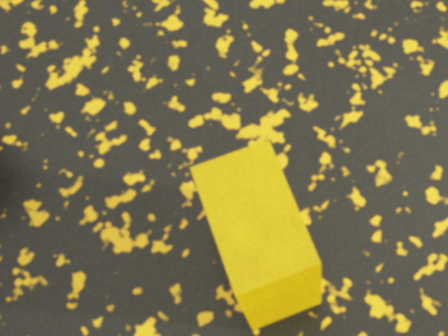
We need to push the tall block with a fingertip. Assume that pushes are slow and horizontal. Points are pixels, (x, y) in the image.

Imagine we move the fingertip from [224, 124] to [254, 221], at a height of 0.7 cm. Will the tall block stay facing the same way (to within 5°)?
Yes.

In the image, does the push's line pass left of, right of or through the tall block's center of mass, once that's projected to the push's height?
Through it

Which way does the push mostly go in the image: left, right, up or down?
down
